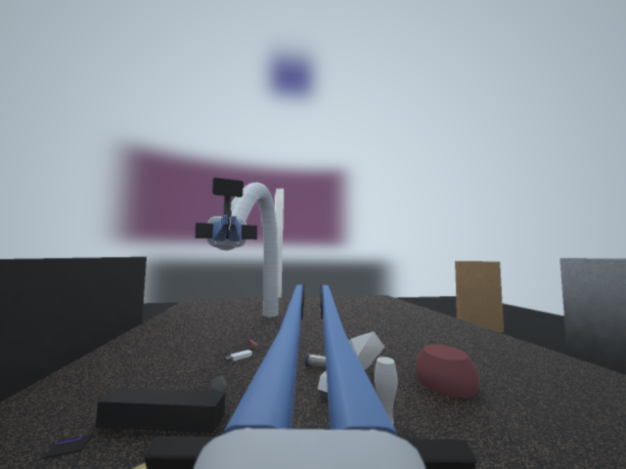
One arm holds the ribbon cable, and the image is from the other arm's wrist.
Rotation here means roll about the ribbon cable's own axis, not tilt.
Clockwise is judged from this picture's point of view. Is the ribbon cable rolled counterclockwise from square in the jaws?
no
